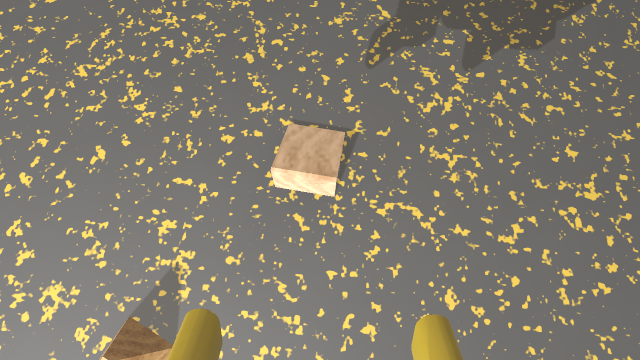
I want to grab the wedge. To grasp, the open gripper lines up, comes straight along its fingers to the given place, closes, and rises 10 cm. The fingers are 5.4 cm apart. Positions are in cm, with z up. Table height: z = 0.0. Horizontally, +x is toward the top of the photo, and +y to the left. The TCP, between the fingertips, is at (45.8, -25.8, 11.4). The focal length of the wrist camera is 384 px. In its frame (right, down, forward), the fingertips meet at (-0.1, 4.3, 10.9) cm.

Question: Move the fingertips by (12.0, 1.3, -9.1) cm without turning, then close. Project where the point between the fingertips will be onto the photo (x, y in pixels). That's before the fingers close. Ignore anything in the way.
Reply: (296, 124)

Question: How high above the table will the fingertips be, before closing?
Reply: 2.3 cm

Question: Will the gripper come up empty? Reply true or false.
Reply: true

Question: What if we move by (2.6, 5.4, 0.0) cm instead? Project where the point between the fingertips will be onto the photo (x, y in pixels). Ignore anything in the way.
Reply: (141, 240)
